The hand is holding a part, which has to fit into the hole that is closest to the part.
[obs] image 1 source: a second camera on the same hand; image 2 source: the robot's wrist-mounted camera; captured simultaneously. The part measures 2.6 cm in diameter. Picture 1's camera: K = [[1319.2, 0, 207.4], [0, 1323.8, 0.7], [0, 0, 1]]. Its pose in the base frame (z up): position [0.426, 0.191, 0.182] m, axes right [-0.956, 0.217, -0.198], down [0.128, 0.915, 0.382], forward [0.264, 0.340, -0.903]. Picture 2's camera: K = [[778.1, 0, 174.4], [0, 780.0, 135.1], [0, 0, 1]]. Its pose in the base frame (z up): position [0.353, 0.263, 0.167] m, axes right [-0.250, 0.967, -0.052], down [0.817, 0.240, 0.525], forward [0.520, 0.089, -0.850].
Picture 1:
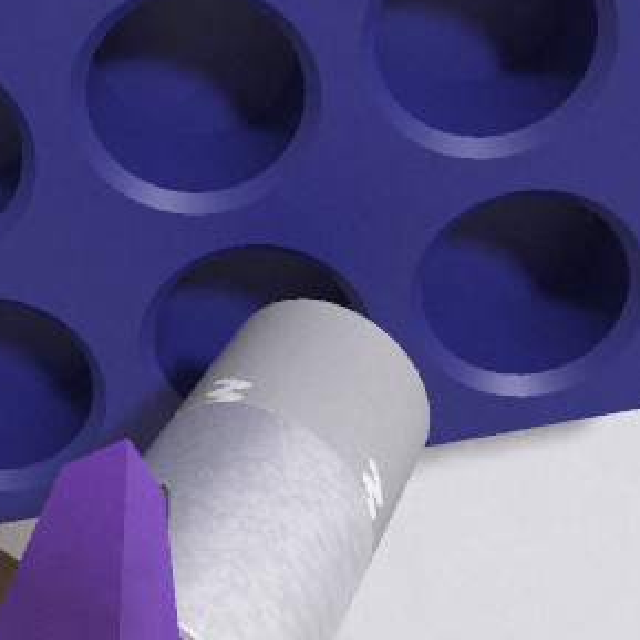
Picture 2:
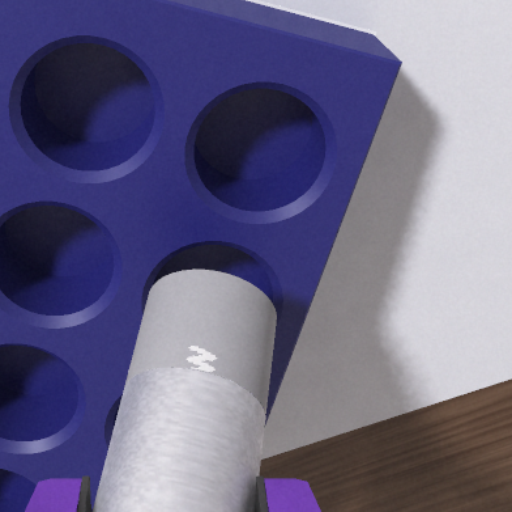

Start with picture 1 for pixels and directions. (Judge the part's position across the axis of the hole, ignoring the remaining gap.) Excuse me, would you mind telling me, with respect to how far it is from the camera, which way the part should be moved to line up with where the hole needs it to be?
Farther from the camera
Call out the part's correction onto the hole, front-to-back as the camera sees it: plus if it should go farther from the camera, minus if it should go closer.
+4.4 mm
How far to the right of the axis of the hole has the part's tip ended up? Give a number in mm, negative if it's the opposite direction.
+8.5
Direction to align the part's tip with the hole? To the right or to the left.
Left
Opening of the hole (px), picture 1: (255, 347)
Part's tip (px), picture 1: (327, 392)
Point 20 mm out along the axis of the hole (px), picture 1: (261, 446)
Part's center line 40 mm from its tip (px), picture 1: (182, 631)
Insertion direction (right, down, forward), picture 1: [0.00, -0.35, 0.94]
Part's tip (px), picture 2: (211, 308)
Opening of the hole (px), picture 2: (212, 304)
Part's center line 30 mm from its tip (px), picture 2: (185, 453)
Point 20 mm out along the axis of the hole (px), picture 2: (216, 359)
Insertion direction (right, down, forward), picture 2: [0.00, -0.35, 0.94]
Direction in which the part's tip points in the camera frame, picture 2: [0.19, -0.67, 0.72]
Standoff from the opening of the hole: 16.7 mm
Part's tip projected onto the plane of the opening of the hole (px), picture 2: (208, 266)
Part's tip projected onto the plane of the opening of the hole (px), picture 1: (316, 313)
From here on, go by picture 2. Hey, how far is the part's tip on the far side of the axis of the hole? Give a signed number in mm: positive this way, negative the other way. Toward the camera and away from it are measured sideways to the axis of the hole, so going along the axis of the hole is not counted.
-9.6
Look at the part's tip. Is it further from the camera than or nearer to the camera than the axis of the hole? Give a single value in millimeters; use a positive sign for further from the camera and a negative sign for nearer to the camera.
-9.6
